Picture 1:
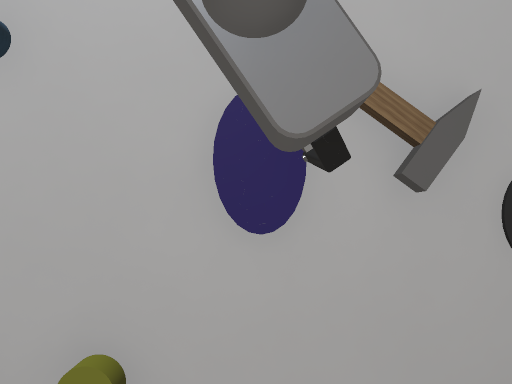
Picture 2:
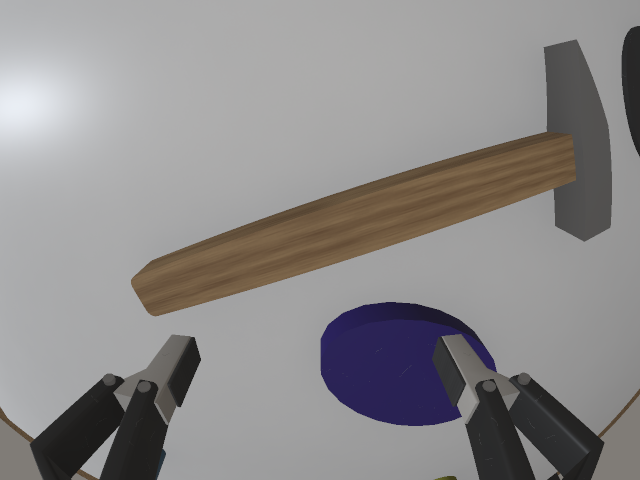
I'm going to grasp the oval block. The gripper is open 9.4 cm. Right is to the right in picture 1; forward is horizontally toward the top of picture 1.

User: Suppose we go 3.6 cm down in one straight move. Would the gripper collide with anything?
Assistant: Yes
